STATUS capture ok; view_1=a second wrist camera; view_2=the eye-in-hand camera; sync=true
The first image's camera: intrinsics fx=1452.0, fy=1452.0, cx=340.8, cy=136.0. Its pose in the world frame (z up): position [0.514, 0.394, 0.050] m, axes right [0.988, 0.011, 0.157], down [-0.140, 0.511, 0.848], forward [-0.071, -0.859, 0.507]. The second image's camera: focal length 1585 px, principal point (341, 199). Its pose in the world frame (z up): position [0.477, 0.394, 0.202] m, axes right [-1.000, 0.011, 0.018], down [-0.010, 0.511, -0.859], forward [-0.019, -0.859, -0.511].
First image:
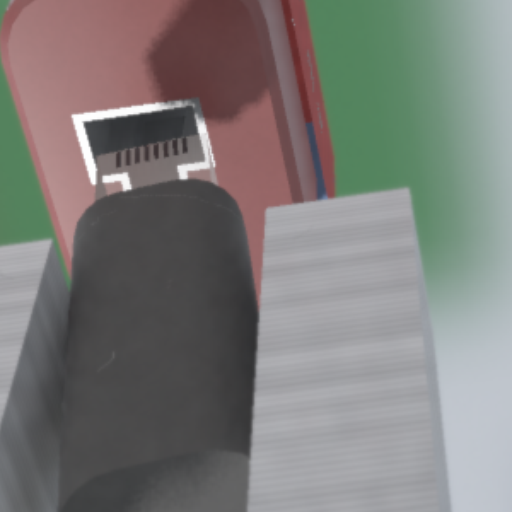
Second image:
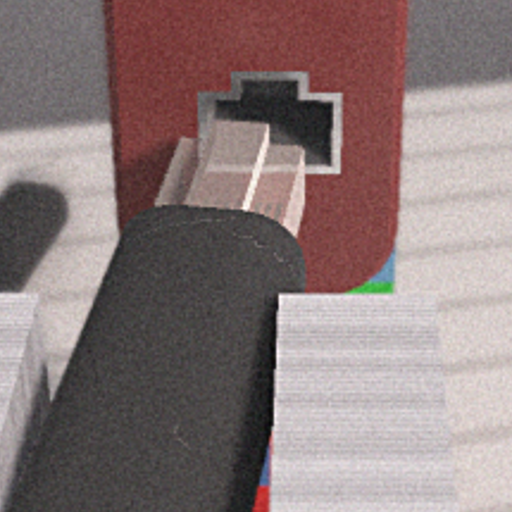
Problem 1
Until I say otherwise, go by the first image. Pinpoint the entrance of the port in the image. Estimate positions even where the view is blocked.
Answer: (144, 141)
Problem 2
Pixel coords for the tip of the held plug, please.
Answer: (158, 170)
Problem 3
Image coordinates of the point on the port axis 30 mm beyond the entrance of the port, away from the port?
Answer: (110, 309)
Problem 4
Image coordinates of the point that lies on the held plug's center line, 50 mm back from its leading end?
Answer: (172, 472)
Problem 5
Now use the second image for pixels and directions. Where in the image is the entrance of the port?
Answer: (270, 132)
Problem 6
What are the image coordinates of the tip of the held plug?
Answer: (243, 169)
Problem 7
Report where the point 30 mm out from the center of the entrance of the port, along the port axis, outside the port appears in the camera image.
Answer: (259, 307)
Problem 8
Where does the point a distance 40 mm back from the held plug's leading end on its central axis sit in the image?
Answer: (148, 466)
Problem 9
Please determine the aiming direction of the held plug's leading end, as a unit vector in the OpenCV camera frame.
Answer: [0.13, -0.56, 0.82]
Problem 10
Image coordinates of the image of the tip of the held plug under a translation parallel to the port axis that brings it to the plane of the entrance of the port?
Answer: (246, 134)
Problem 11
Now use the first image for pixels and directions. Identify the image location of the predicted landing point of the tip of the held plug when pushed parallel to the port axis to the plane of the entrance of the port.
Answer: (164, 136)
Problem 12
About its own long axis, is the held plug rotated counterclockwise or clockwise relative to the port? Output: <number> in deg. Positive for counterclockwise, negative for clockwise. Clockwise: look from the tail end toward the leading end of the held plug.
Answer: 0
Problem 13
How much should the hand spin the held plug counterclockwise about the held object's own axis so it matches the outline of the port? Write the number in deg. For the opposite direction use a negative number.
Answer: 0
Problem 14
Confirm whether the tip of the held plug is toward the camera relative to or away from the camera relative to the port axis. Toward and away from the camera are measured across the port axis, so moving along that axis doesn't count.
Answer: toward
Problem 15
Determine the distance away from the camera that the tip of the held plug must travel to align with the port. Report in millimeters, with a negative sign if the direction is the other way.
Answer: 1
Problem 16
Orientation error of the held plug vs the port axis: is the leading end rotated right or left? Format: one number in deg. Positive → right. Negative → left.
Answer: -6
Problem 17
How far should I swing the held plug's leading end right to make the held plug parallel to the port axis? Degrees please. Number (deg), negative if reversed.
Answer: 6
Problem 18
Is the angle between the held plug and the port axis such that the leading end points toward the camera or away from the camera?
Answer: away
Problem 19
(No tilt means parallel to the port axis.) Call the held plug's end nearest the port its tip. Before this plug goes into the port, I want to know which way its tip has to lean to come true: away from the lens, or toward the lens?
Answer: Toward the lens
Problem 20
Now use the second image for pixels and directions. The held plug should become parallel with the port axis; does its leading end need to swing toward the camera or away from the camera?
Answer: away
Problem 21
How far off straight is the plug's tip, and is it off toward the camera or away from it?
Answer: 4°, toward the camera
